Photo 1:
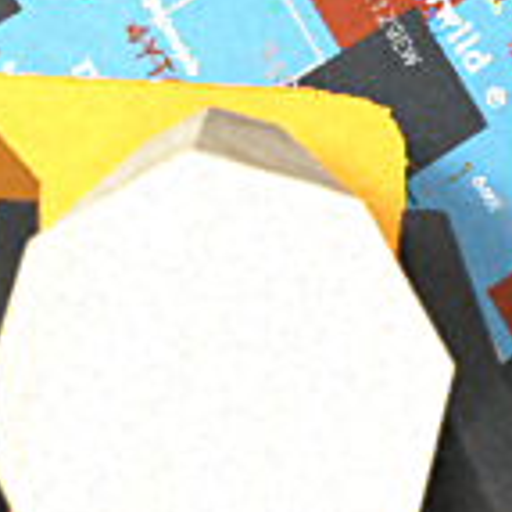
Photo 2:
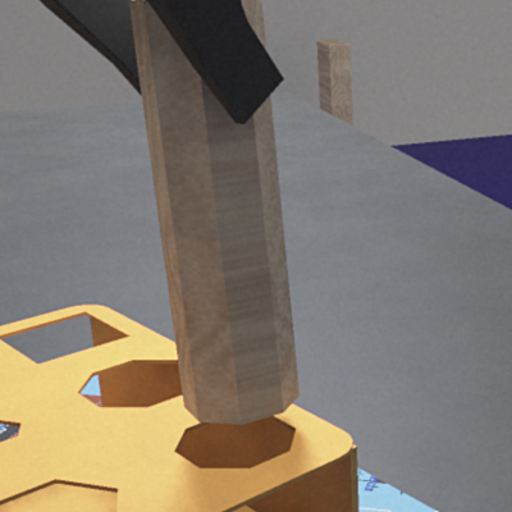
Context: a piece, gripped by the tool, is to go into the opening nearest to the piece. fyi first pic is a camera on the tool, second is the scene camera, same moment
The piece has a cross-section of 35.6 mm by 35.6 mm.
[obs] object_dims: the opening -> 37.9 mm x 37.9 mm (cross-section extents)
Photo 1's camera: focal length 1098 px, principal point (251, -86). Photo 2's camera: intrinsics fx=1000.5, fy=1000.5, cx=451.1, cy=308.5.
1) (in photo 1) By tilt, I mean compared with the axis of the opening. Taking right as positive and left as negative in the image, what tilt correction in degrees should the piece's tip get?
-4.0°
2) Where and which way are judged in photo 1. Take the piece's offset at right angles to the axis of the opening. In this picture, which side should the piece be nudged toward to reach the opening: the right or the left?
It should be nudged toward the right.
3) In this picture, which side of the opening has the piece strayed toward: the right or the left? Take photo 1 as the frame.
It has strayed toward the left.
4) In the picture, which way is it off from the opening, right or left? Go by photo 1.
left
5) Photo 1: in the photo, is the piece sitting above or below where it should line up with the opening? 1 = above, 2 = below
1
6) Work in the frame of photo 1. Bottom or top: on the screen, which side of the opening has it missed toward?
top
